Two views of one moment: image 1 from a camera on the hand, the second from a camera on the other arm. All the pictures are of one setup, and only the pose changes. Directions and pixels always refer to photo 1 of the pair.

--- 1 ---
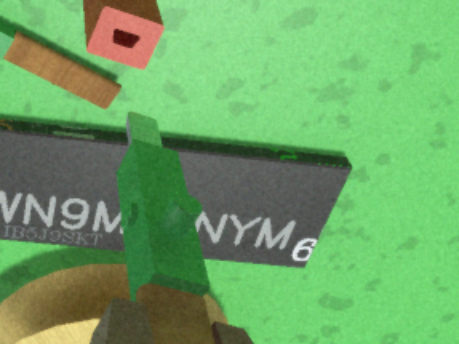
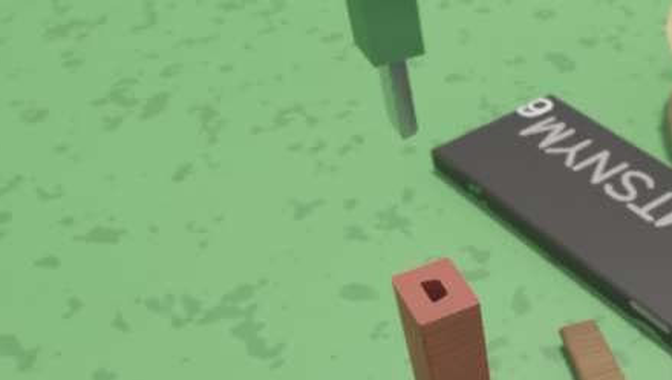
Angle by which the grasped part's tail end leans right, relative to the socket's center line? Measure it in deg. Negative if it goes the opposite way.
0
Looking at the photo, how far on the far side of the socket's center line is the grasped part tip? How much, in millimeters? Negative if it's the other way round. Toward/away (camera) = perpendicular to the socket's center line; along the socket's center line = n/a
0.0
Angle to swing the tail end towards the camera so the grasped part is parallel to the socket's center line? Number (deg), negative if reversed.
0
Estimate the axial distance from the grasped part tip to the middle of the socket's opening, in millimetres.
26.5 mm

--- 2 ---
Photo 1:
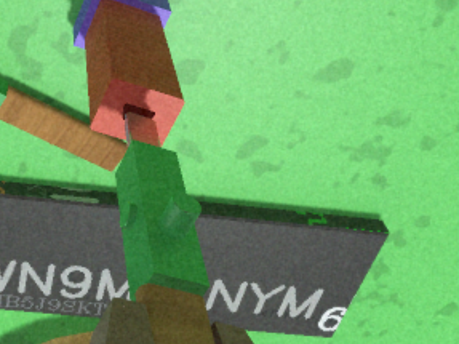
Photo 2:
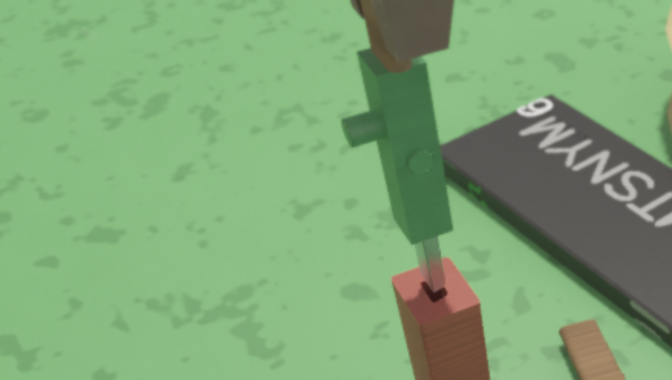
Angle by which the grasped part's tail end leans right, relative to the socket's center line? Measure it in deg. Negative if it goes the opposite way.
0
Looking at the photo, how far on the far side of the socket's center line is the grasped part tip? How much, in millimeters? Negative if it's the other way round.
0.2
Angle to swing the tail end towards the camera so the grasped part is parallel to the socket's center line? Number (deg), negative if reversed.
0
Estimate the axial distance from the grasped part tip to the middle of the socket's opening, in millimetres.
1.2 mm

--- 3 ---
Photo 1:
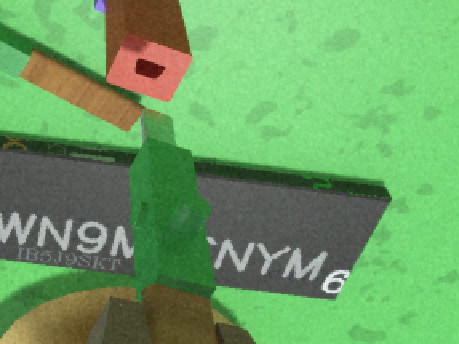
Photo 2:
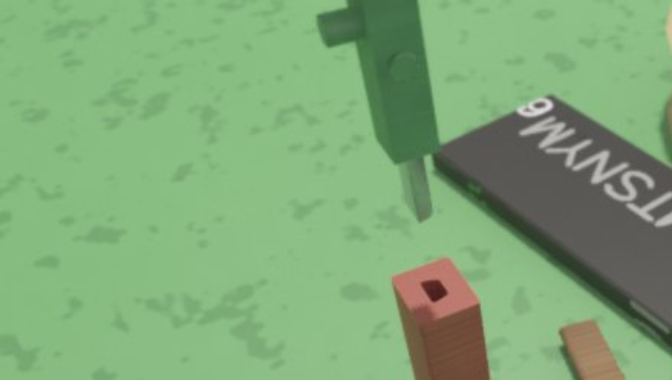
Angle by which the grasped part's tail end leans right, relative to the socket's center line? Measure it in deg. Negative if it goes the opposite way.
0
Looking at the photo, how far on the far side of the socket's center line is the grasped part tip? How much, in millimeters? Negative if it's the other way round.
0.0
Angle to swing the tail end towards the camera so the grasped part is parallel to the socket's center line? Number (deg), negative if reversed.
0
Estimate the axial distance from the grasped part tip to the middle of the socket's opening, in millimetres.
13.8 mm
